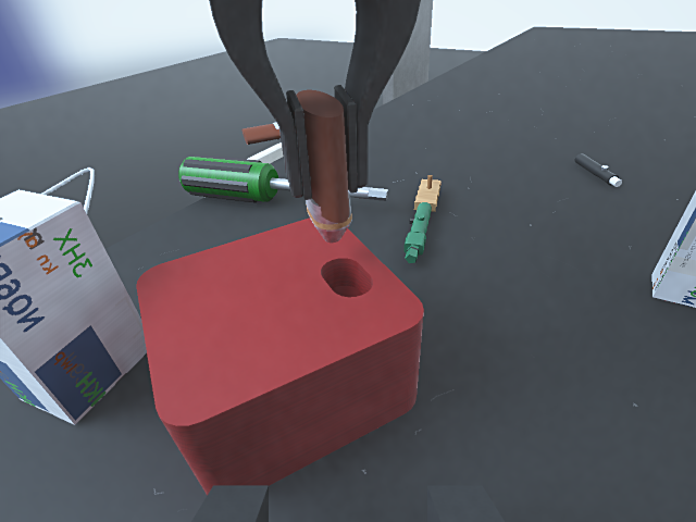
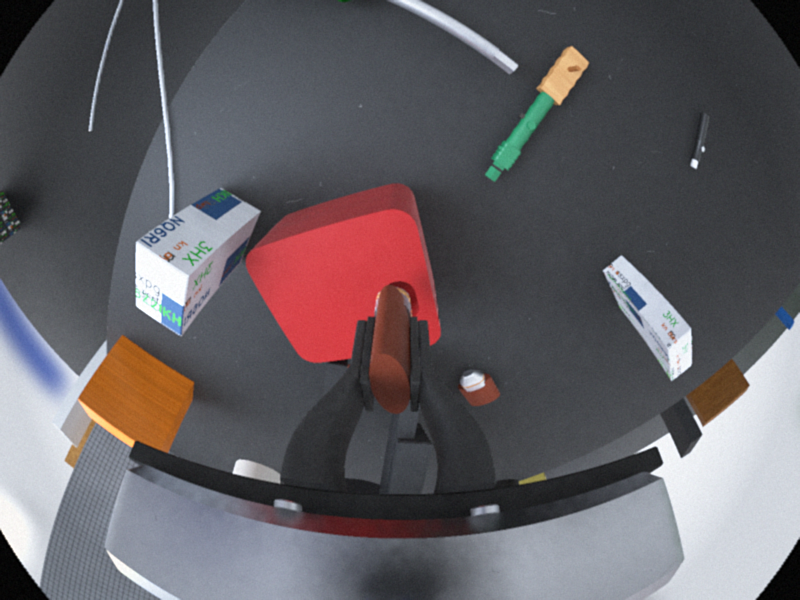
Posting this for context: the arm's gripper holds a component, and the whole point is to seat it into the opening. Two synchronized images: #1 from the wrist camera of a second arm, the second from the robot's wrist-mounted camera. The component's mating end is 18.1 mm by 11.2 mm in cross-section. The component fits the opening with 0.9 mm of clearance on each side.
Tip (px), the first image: (330, 235)
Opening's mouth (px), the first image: (346, 276)
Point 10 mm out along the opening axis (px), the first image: (344, 250)
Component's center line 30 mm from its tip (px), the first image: (321, 141)
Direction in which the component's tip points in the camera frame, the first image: [0.06, 0.79, 0.62]
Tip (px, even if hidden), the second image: (395, 296)
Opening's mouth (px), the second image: (401, 301)
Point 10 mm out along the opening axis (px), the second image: (401, 317)
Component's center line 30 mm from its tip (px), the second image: (391, 359)
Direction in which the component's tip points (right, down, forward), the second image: [0.01, -0.60, 0.80]
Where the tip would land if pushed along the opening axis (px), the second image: (396, 282)
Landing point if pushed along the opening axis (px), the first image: (333, 260)
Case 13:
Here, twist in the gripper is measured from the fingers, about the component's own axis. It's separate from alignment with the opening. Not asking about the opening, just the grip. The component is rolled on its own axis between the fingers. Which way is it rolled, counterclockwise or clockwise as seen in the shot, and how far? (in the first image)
Counterclockwise, 6°
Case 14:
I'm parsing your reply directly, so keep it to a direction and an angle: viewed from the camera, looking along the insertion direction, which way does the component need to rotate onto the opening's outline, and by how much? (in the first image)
counterclockwise 8°
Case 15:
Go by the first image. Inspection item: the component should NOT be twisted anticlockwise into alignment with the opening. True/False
False
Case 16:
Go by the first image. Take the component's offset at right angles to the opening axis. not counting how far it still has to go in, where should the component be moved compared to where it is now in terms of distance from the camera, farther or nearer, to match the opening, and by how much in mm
nearer, 8.9 mm
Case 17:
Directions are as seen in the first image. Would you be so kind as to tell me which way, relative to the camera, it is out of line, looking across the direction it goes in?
Away from the camera
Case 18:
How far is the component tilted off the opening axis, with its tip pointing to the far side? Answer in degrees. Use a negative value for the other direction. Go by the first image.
0
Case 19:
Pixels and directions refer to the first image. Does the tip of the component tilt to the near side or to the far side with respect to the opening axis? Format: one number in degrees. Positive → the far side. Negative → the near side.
0
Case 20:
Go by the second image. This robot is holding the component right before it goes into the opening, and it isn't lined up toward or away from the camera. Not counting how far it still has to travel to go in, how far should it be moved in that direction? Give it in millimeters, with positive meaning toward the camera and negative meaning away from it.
-9.3 mm
